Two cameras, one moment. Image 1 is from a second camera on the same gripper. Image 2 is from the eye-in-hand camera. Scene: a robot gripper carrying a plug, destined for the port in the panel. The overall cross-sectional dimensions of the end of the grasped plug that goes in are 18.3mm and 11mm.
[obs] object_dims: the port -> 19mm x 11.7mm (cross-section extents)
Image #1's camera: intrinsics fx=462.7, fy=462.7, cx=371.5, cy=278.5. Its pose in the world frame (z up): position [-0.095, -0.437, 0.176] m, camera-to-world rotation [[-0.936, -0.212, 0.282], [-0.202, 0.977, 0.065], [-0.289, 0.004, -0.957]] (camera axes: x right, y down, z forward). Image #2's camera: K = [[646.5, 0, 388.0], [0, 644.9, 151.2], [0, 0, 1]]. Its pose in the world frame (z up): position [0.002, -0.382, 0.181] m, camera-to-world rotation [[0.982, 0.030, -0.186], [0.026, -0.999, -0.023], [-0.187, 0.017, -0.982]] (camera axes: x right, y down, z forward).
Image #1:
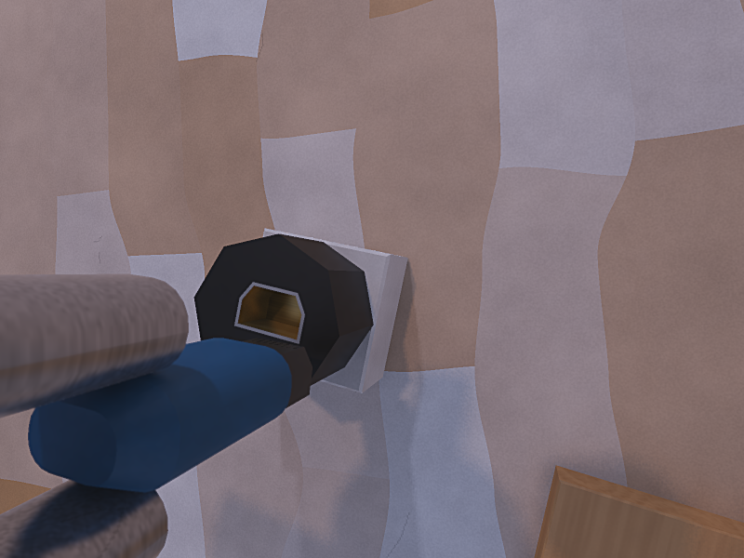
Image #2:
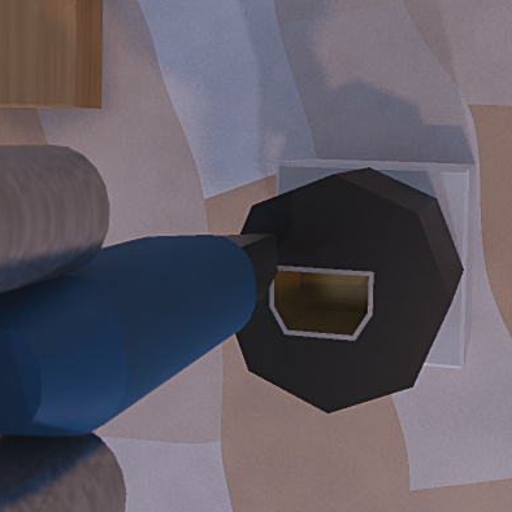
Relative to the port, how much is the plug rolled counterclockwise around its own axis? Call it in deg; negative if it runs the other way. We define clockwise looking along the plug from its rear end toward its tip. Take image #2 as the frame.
5
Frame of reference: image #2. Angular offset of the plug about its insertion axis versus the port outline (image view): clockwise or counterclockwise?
counterclockwise
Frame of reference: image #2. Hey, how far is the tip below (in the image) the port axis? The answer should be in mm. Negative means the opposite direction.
-9.6
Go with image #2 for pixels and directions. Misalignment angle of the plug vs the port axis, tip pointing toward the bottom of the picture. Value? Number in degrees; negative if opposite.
0
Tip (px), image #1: (277,364)
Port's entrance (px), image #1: (270,311)
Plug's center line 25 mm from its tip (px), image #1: (214,388)
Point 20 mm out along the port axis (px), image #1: (228,317)
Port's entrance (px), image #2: (320,302)
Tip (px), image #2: (228,266)
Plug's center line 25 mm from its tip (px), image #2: (149,301)
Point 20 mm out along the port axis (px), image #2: (284,333)
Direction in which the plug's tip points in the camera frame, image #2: [0.19, -0.02, 0.98]
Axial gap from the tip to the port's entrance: 14.8 mm
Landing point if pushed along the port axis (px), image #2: (260,251)
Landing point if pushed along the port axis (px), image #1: (304,354)
